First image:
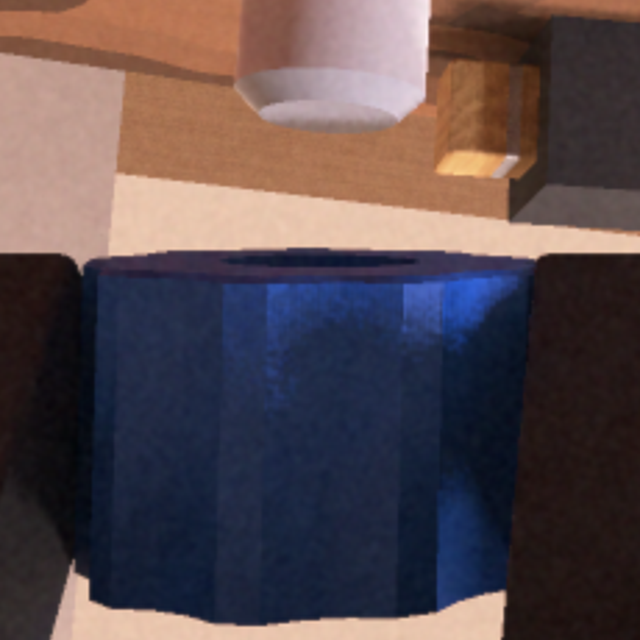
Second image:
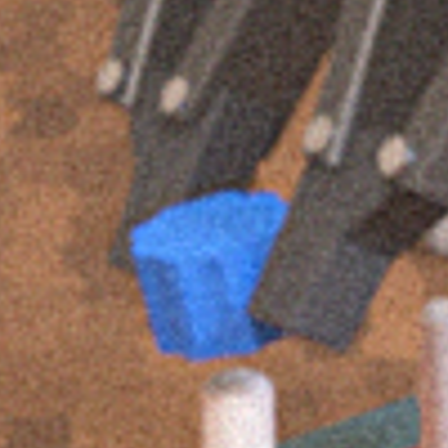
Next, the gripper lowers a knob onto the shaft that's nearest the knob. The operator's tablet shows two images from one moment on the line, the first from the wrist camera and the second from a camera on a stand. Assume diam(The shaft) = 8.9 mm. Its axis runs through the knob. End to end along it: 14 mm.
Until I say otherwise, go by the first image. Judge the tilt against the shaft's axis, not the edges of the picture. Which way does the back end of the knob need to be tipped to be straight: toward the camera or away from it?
The back end needs to be tipped toward the camera.
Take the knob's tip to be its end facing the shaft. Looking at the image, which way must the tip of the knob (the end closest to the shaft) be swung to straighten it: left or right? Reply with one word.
right
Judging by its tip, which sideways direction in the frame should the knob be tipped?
Right
